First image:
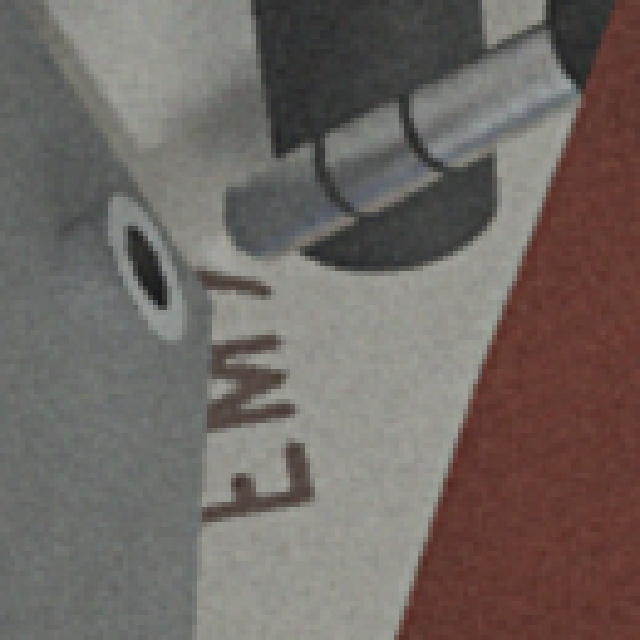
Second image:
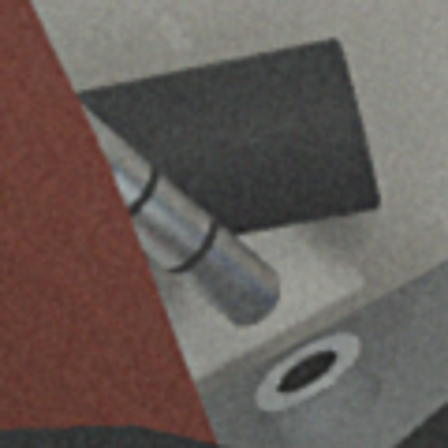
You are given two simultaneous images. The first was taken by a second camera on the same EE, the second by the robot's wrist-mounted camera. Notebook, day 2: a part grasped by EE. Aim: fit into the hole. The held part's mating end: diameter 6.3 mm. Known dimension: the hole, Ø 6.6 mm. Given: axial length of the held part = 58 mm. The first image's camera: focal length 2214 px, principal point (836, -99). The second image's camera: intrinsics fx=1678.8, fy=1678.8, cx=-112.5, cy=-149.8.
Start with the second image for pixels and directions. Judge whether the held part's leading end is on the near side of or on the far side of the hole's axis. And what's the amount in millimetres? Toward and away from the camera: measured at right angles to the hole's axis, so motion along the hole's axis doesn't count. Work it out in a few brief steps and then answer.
The second image: tip at (262, 304), hole at (307, 371)
The first image: tip at (244, 227), hole at (146, 267)
Let g be the gap along the axis, d the offset away from the second image's camera, and s the offset to the right in the second image
s ≈ 0.1 mm
In the second image it looks 6.9 mm out along the axis: 0.94 g + 0.35 d = 6.9
In the first image it looks 0.1 mm across the axis (down is positive): -0.66 d + 0.75 s = 0.1
Solving: g = 7.4 mm, d = 0.0 mm
So: 0.0 mm
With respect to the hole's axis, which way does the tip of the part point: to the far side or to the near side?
Far side
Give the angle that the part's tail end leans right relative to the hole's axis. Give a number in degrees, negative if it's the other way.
-15
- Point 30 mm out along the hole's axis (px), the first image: (536, 99)
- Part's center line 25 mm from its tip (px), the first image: (528, 80)
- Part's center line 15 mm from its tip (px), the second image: (145, 205)
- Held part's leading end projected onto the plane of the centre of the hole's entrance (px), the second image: (307, 371)
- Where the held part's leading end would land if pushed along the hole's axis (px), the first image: (147, 269)
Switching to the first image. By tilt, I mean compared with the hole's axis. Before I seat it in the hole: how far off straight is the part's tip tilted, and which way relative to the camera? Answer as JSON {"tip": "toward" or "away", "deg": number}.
{"tip": "away", "deg": 19}
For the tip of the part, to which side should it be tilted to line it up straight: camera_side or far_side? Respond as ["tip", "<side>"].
["tip", "camera_side"]
